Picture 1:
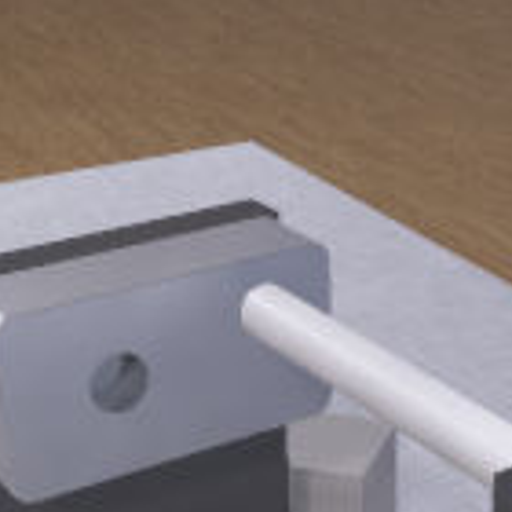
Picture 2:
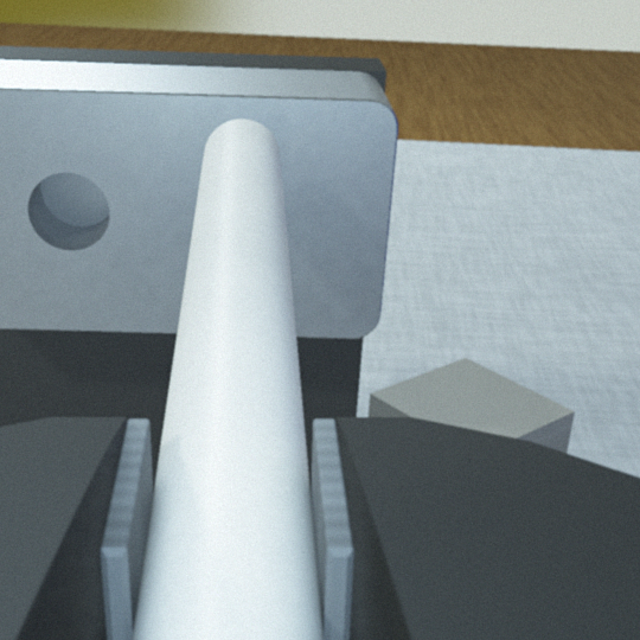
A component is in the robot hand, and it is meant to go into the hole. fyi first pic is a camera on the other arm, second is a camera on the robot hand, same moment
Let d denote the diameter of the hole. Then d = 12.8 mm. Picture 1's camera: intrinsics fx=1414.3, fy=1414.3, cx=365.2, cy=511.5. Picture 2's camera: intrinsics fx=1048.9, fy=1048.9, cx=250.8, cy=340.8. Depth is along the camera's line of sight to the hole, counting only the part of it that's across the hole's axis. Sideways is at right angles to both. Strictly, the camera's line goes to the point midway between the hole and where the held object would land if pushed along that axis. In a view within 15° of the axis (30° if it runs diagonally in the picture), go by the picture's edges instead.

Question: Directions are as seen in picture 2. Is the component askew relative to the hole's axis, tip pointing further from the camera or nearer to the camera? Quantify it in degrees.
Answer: 0°
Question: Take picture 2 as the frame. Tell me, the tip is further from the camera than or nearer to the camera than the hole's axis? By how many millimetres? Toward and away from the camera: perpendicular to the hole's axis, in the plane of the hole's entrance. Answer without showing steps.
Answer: nearer, 19.9 mm
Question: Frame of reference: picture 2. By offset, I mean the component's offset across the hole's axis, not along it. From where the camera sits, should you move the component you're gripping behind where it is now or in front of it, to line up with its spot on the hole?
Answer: Behind
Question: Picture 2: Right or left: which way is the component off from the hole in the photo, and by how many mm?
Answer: Right, 22.3 mm
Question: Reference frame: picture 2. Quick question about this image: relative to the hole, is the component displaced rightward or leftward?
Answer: It's displaced rightward.
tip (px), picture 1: (264, 310)
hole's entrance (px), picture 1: (119, 383)
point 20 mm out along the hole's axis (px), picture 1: (167, 421)
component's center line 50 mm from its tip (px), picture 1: (415, 403)
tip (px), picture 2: (242, 156)
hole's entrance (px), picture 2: (68, 212)
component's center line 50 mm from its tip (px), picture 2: (238, 297)
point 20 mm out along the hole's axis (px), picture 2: (46, 258)
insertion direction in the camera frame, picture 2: [0.00, -0.43, 0.90]
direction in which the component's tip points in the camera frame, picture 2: [0.00, -0.43, 0.90]
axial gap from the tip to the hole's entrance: 11.9 mm
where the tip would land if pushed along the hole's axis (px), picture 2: (242, 134)
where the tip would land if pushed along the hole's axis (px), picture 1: (233, 291)
